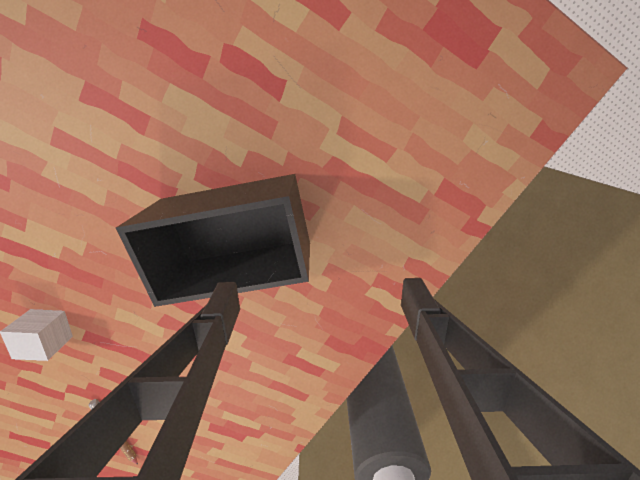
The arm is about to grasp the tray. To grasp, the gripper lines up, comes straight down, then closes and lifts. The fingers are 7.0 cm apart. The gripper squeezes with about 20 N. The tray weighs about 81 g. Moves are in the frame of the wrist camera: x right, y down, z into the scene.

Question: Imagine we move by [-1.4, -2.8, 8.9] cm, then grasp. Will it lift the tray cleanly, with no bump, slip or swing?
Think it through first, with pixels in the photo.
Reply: Open fingertips: [252, 234] and [349, 231]
Their height above the table: 2.9 cm
Way in: clear.
The fingers overlap it by 3.1 cm from their tips.
Width at the pads: 0.5 cm
Once gripped, the pads press on it head-on.
Weight: about 81 g
Center of mass: [230, 234], 5.2 cm horizontally from the middle of where it's gripped
The pads can hold that.
Answer: Yes
